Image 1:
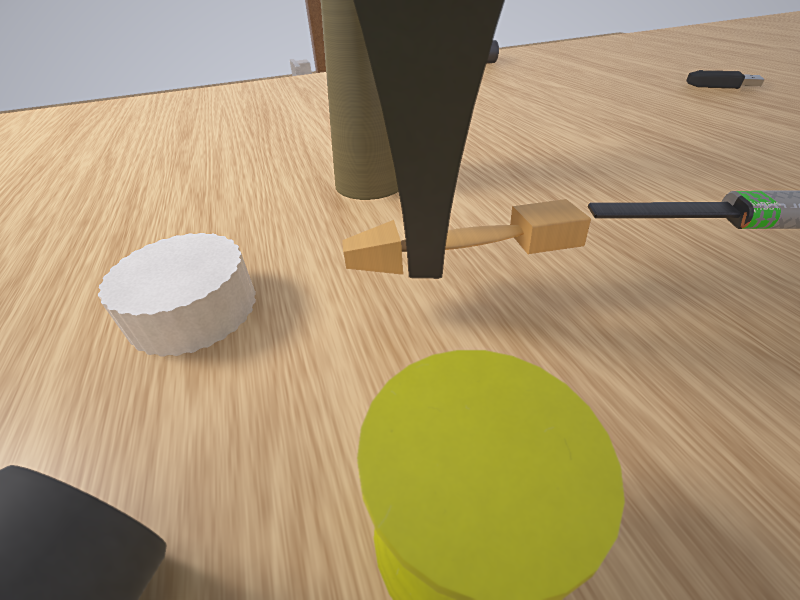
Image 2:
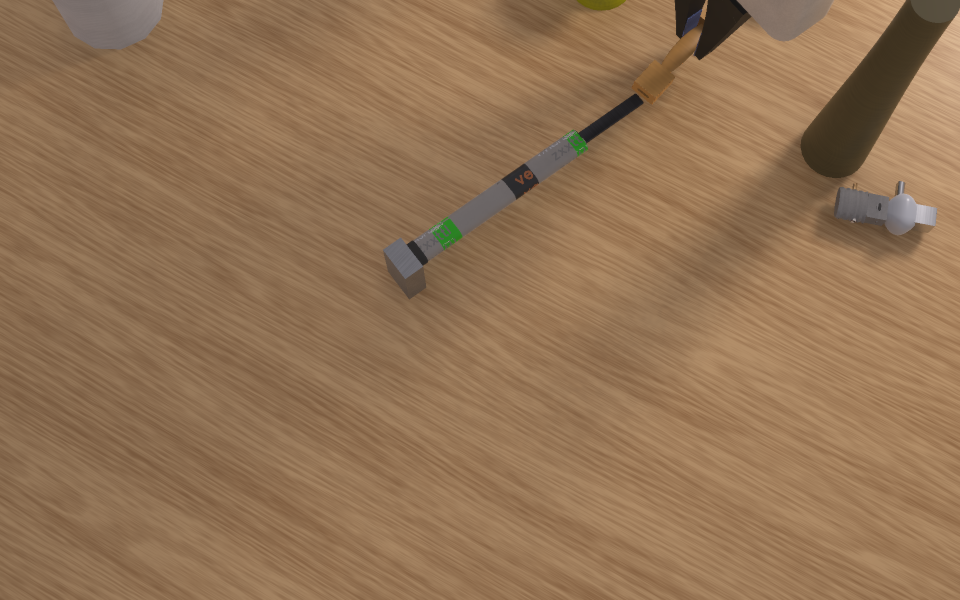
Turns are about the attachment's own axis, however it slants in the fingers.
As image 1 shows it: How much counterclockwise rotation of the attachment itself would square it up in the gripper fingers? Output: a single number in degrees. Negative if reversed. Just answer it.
-5
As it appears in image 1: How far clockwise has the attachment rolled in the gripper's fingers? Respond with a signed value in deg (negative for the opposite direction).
-5
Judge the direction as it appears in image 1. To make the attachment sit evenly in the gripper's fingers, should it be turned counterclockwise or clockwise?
Clockwise
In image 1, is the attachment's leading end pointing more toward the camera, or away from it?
Away
